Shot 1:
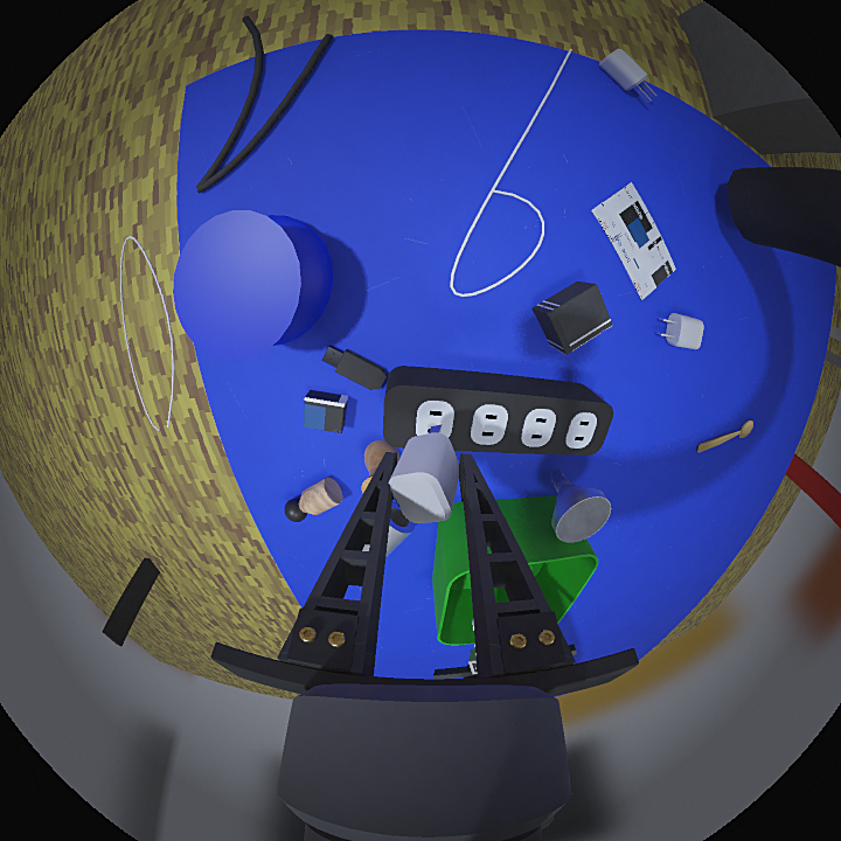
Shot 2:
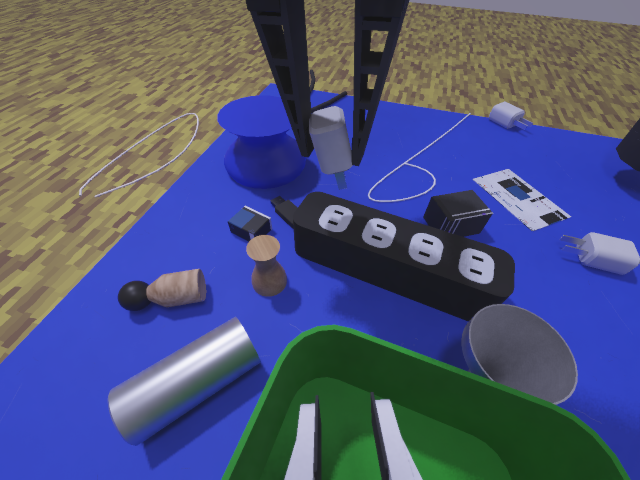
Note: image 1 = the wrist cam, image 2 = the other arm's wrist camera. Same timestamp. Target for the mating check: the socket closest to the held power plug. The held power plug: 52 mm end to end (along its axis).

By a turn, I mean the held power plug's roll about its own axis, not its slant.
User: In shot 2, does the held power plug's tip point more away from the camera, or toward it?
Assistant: Away
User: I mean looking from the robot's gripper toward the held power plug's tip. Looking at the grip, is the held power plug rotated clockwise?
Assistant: No
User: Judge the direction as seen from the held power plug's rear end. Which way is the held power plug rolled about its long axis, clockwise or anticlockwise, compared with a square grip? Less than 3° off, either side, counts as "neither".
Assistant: Anticlockwise
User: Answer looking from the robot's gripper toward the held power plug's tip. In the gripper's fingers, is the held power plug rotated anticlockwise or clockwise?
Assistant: Anticlockwise
